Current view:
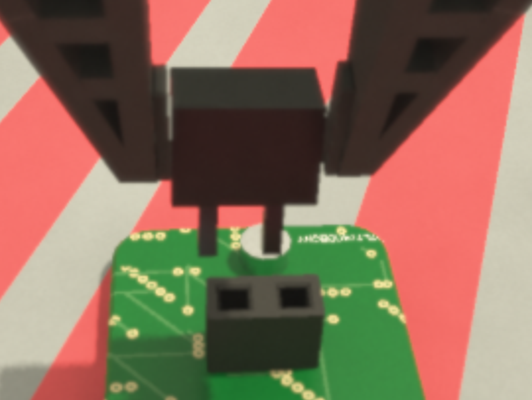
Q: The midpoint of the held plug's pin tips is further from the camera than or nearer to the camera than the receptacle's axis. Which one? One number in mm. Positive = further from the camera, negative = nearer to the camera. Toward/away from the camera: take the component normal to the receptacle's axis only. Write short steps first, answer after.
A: Leading end at (239,249), receptacle at (264,295)
Gap along the axis ≈ 9.4 mm
Pushed straight in, it lands at (237,301)
Its miss has a component of 6.7 px nearer to the camera
Scale that way ≈ 5.66 px/mm
Offset = 6.7 / 5.66 = 1.2 mm
=> -1.2
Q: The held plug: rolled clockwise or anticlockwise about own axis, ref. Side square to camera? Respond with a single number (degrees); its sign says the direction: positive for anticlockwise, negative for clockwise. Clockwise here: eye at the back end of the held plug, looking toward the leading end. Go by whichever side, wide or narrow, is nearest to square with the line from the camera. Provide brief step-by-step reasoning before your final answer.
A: Across its leading end, its midline runs from (197,250) to (280,249)
Square to the camera, that would run from (197,248) to (280,251)
So it's rolled about 5° anticlockwise
=> +5
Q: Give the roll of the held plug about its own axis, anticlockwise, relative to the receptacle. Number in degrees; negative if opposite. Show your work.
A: Across its leading end, its midline runs from (197,250) to (280,249)
Matched to the receptacle, that would run from (197,250) to (280,249)
So it's rolled about 0°
=> 0
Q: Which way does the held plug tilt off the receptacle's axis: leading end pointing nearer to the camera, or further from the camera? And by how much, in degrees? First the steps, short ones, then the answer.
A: If it were straight, the held plug would be seen about 45° from end-on
It's seen about 51° from end-on
Its back end leans 51 - 45 = 6° further from the camera, so its leading end points nearer to the camera
=> 6 degrees nearer
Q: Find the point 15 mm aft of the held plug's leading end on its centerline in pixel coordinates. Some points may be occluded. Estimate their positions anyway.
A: (243,150)
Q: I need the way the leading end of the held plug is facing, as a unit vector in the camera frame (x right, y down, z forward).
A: [-0.05, 0.84, 0.55]
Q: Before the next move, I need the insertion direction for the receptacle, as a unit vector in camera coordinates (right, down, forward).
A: [-0.05, 0.78, 0.62]
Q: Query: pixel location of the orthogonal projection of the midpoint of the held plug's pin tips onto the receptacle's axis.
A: (268,244)
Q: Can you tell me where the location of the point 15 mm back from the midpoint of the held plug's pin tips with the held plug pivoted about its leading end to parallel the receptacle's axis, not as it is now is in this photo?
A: (242,157)
